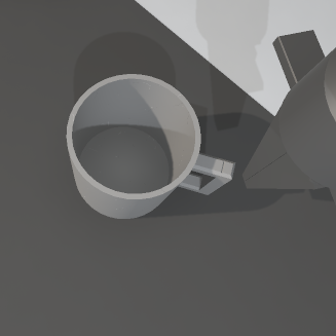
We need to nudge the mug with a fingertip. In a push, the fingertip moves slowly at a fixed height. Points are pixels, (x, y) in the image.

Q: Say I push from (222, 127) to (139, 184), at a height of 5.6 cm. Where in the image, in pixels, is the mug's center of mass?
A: (133, 160)

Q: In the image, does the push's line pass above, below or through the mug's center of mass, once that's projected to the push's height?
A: Below it

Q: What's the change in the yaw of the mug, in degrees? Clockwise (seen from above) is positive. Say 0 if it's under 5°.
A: 22
